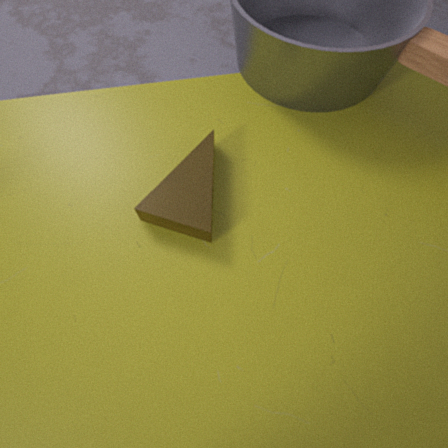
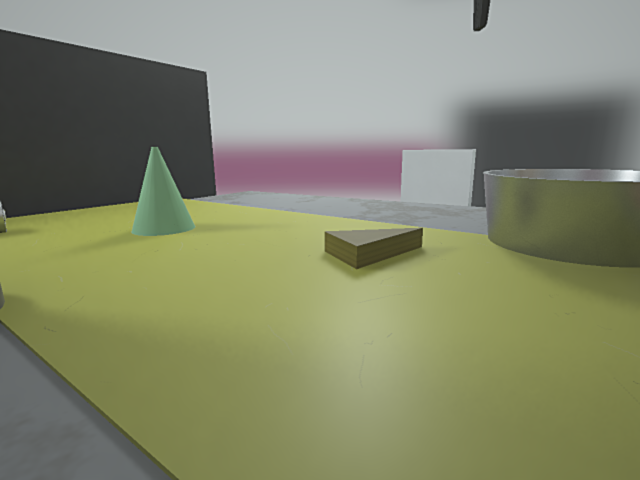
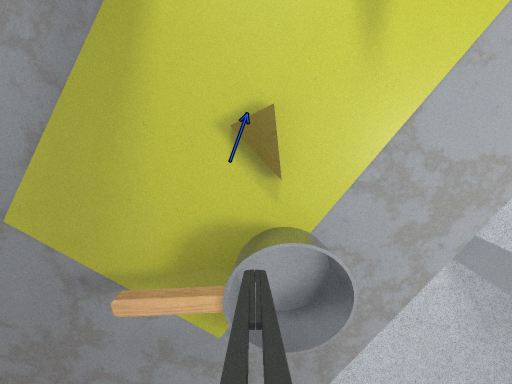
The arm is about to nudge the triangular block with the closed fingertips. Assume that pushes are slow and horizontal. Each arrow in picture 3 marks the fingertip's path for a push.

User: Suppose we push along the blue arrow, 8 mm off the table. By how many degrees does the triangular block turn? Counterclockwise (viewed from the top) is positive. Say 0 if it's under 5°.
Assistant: -38
